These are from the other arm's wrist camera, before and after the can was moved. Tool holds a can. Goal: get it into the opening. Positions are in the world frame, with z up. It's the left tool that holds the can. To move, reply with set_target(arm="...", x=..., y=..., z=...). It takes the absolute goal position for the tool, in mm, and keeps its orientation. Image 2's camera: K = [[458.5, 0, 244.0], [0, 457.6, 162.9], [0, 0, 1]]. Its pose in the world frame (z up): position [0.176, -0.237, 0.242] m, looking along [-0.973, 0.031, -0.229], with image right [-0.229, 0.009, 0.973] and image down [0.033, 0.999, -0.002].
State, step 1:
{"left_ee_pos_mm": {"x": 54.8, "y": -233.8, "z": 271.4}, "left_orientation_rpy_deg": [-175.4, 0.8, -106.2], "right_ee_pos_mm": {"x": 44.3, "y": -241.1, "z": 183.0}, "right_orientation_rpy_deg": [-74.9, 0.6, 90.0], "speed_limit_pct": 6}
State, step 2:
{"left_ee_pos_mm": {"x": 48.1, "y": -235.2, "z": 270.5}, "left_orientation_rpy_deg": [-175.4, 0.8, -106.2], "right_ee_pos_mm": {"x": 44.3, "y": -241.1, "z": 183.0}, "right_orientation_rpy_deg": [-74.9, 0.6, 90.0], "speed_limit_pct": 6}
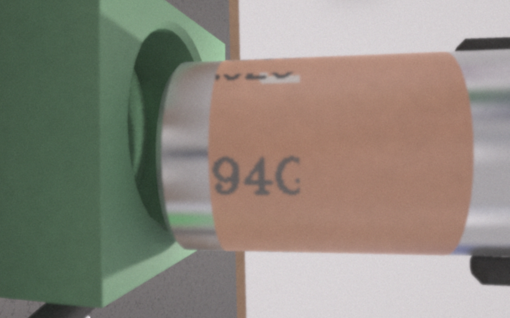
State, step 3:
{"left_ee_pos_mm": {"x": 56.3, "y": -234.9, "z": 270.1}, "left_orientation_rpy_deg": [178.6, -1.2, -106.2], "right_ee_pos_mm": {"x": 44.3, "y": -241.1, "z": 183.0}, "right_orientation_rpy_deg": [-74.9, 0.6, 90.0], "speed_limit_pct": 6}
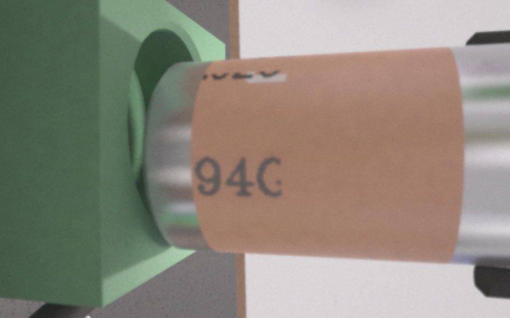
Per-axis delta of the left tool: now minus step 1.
{"x": 1.5, "y": -1.1, "z": -1.3}
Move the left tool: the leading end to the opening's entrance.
set_target(arm="left", x=53.3, y=-242.9, z=268.2)
